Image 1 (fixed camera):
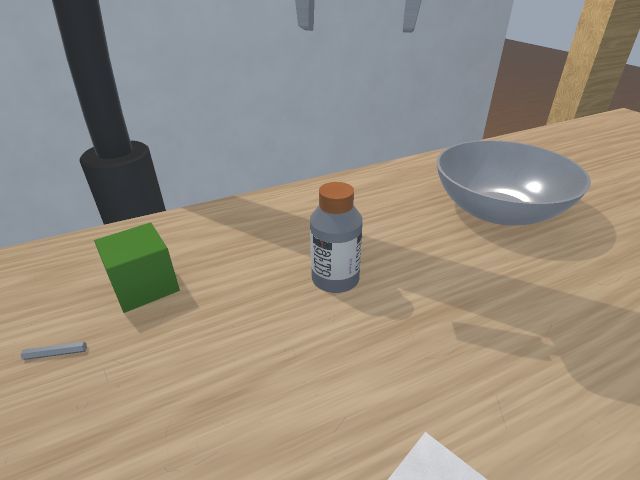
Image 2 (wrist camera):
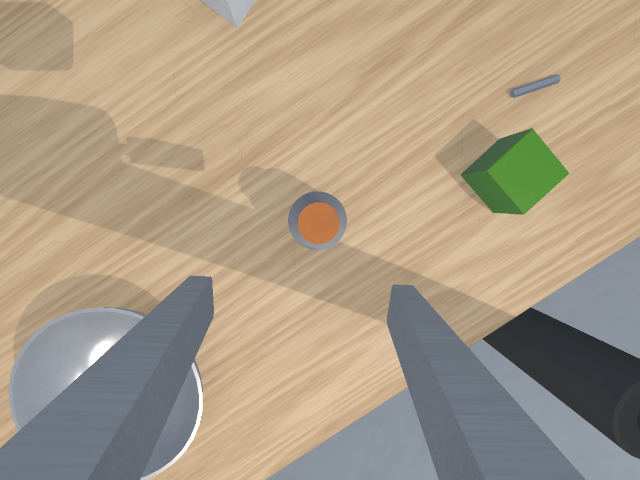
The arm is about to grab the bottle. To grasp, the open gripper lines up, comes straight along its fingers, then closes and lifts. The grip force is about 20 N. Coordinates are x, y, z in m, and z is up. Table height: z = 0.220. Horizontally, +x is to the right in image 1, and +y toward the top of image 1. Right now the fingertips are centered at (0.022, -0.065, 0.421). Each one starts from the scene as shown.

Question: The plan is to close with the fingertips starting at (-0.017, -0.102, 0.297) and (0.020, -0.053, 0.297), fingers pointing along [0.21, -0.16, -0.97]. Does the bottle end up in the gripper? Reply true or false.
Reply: true

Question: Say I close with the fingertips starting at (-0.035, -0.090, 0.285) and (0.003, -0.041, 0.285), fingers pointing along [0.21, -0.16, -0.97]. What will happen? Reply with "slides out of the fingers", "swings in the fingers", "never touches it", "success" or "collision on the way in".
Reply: never touches it

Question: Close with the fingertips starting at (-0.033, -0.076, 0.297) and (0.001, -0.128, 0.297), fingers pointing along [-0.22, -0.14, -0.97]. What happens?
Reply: The fingers miss it, and close on air.

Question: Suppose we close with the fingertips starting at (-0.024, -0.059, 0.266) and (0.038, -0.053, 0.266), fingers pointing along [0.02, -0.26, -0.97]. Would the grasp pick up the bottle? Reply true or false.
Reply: false

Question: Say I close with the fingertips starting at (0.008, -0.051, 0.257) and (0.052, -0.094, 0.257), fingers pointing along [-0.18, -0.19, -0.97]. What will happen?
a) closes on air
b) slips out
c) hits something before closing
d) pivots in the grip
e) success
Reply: b

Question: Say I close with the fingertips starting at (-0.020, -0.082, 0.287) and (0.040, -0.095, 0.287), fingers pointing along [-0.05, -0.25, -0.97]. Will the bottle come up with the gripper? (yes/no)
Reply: yes

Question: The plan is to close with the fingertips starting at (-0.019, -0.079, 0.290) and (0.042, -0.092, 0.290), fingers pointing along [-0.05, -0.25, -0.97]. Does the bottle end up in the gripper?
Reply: Yes

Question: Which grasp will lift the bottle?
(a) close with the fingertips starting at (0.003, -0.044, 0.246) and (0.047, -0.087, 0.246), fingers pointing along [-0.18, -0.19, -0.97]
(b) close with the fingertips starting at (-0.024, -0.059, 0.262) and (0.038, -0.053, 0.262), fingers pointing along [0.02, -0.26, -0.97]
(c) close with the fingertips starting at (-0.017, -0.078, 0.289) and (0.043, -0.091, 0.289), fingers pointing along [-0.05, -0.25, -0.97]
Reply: (c)
